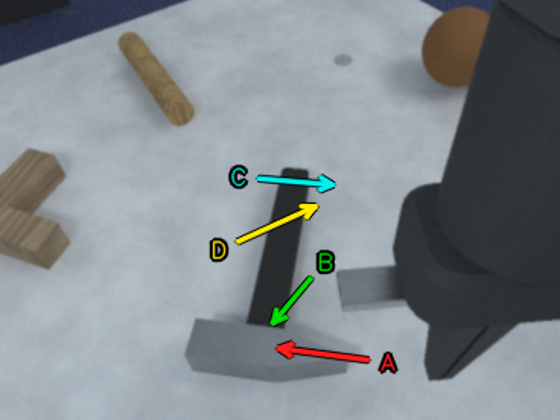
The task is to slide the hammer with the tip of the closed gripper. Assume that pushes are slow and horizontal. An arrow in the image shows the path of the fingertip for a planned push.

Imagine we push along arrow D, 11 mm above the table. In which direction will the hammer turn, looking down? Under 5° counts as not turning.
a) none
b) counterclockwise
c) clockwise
c
